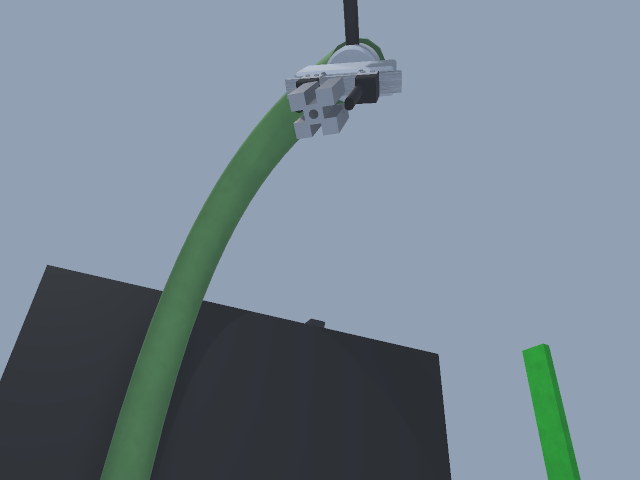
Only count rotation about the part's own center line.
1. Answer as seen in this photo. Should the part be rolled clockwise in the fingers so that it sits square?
yes
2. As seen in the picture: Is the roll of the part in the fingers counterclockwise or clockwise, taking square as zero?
counterclockwise
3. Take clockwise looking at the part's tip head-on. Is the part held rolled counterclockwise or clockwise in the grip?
counterclockwise
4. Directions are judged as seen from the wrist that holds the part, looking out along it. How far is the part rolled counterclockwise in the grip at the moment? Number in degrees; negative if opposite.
-6
